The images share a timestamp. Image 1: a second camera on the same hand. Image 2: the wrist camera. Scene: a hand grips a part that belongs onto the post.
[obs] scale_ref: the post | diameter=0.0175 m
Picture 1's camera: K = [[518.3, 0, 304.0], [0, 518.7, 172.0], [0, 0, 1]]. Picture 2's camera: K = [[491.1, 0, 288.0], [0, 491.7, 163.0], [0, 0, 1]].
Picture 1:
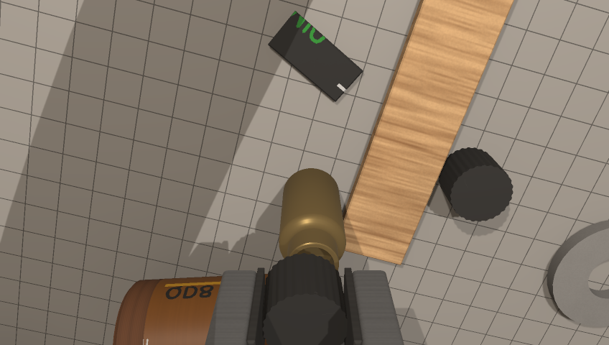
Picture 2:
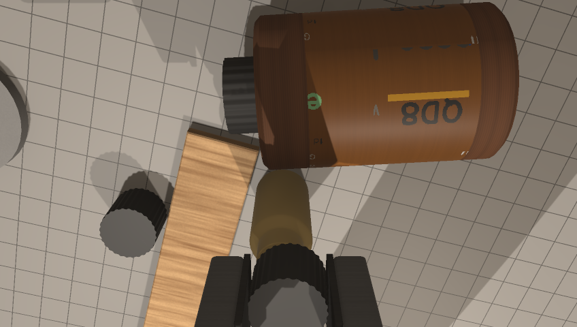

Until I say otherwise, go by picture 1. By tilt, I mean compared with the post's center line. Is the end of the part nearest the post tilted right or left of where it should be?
left
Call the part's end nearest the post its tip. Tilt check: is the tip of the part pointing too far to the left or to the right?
left
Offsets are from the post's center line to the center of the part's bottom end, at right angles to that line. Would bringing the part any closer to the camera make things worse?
No
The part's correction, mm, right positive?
3.3 mm
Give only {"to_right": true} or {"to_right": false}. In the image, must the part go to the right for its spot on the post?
{"to_right": true}
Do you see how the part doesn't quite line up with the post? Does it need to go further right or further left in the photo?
It needs to go further right.
